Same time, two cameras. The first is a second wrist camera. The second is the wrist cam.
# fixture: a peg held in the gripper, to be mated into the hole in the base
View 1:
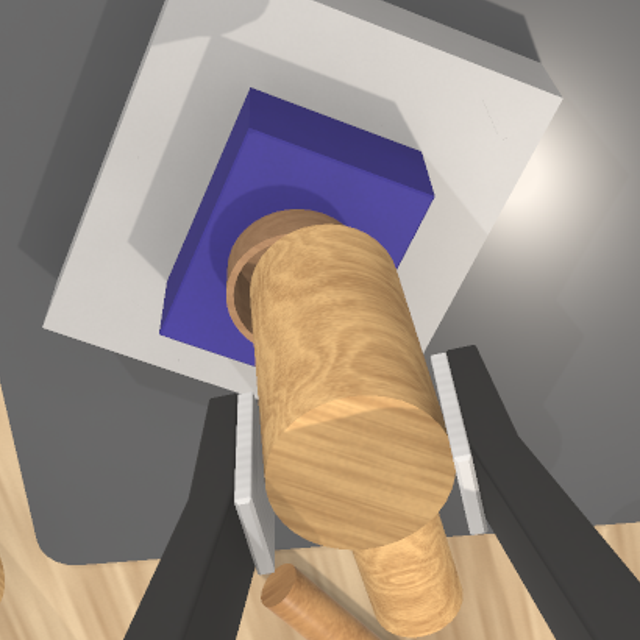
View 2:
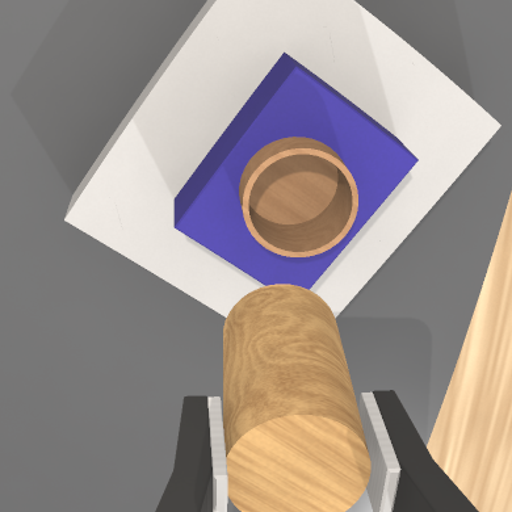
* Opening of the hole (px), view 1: (297, 296)
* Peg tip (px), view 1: (324, 290)
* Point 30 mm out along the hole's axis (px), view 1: (301, 383)
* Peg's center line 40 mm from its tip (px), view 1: (352, 435)
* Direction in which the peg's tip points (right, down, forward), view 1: [-0.05, -0.39, 0.92]
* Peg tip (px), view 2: (280, 335)
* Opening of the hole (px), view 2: (301, 204)
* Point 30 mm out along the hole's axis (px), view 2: (321, 252)
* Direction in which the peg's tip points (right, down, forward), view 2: [0.04, -0.55, 0.83]
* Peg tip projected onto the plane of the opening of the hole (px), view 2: (265, 274)
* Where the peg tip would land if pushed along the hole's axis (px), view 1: (316, 205)
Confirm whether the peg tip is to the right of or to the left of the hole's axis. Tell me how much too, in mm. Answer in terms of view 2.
Left, 14.4 mm
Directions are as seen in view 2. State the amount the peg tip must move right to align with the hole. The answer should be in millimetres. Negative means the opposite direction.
14.4
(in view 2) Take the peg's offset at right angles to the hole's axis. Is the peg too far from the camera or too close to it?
Too far from the camera, by 16.0 mm.
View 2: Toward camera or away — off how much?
16.0 mm away from the camera.
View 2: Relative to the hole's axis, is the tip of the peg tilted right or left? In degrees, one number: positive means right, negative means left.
3
